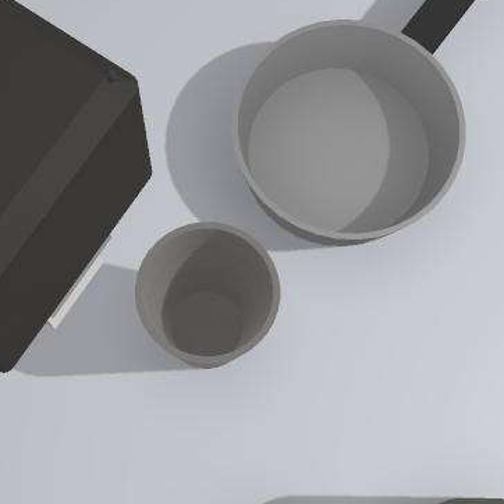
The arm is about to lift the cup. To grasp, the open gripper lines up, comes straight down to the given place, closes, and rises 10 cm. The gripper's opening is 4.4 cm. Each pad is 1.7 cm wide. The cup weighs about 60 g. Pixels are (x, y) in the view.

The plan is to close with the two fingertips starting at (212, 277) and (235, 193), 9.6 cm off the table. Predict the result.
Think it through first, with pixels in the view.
Way in: clear.
Between the pads: nothing. They close 0.2 cm short of it.
Answer: The fingers miss it, and close on air.
